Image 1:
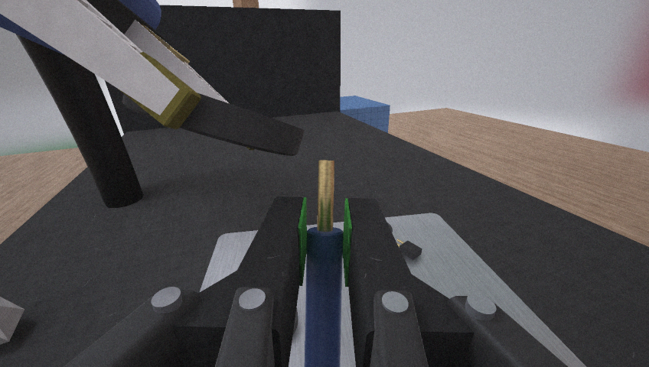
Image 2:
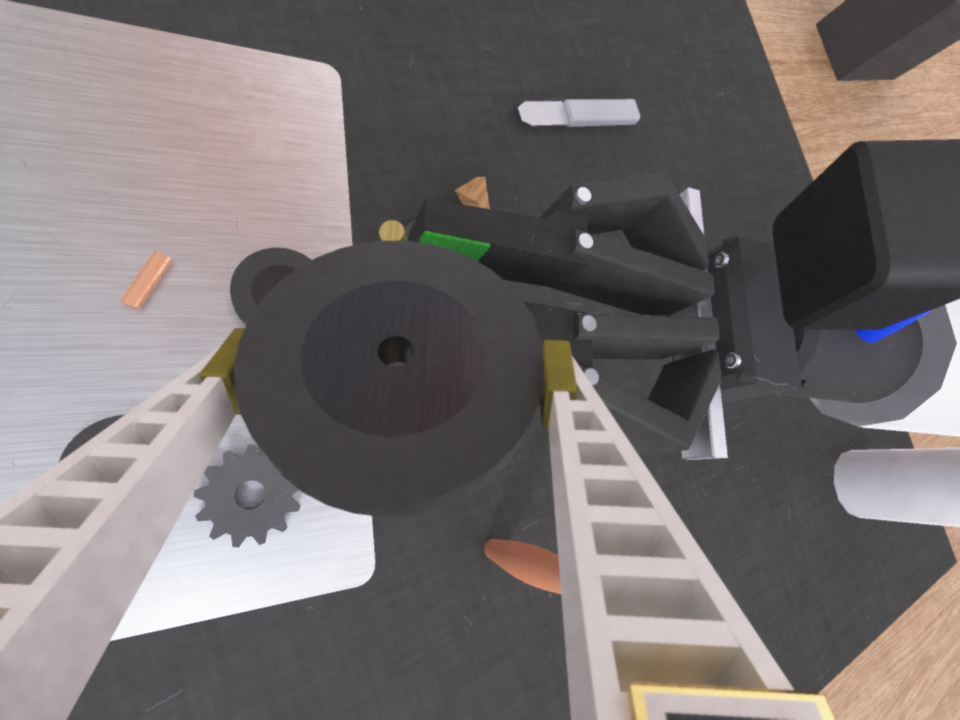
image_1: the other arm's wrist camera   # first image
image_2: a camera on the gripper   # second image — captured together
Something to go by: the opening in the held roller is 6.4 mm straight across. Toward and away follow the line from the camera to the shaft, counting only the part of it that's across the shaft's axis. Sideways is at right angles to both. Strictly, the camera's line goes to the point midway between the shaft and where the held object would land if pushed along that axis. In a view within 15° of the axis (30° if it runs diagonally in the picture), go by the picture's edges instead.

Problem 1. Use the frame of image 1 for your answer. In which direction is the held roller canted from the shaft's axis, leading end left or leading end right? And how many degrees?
left, 15°
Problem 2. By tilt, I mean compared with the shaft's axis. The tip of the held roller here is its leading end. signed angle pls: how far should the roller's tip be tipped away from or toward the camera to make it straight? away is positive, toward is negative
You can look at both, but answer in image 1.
-10°
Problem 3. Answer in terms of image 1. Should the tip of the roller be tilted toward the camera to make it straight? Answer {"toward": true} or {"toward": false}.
{"toward": true}
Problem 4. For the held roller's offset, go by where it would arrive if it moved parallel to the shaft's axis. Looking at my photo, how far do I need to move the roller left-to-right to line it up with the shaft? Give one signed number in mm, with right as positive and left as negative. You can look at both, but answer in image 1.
+36 mm
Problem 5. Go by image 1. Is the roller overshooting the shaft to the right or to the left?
left
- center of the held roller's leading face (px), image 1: (220, 131)
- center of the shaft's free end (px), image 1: (326, 160)
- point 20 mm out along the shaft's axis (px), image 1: (327, 104)
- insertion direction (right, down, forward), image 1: [-0.02, 1.00, 0.04]
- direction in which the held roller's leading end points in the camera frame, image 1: [-0.31, 0.94, 0.14]
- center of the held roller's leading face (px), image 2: (397, 376)
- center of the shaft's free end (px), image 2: (391, 231)
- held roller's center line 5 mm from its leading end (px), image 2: (396, 363)
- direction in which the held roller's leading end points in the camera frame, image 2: [-0.10, 0.52, 0.85]
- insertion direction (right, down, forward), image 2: [0.01, 0.25, 0.97]
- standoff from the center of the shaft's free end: 9 mm
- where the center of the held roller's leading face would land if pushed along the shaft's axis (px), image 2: (405, 385)
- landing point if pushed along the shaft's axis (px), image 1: (220, 157)
